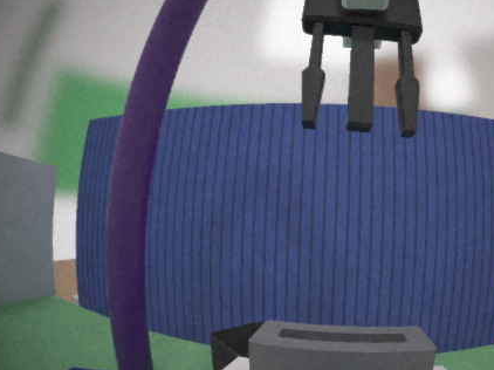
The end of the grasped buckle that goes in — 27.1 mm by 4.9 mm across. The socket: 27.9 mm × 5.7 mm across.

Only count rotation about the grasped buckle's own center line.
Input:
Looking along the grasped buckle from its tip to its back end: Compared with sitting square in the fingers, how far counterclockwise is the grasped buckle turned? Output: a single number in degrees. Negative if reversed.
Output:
-3.2
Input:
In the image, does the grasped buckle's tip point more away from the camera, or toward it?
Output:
toward
